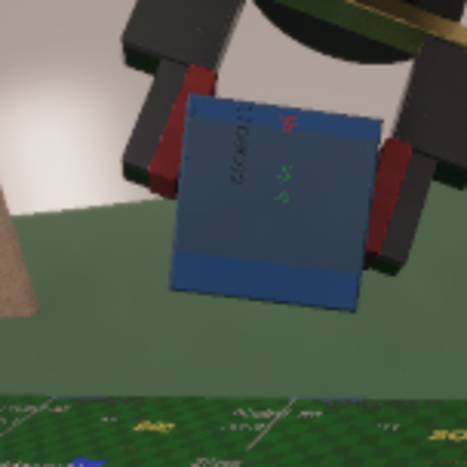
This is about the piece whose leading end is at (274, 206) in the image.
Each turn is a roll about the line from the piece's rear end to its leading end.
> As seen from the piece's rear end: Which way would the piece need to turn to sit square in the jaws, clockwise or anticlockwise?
anticlockwise
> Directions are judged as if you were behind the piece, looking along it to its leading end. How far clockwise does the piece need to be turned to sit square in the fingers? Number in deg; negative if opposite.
-13
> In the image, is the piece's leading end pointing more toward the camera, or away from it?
toward
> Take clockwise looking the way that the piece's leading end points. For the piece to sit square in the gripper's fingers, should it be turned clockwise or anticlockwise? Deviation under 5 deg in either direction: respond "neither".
anticlockwise
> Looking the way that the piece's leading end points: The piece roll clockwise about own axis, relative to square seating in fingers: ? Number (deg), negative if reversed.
13
